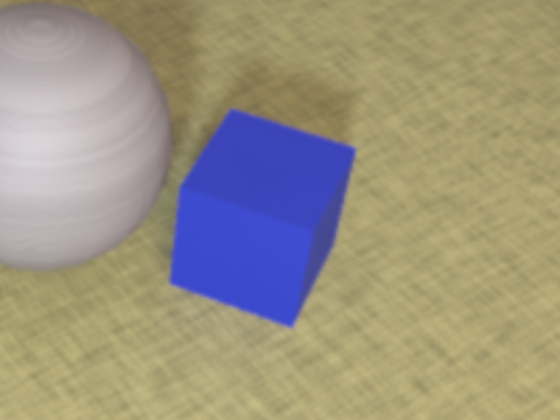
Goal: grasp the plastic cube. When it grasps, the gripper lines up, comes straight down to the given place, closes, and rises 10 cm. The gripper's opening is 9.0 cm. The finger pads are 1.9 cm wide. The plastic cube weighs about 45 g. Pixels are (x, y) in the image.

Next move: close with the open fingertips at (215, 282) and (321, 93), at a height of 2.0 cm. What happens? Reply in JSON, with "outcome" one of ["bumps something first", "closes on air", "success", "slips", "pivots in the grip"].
{"outcome": "success"}
